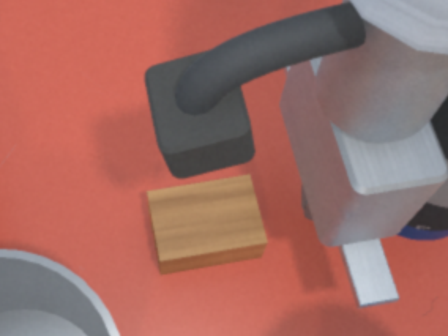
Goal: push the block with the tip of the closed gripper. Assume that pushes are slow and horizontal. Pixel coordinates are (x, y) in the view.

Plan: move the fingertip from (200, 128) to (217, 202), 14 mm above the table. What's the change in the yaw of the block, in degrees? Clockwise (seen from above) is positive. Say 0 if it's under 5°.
13
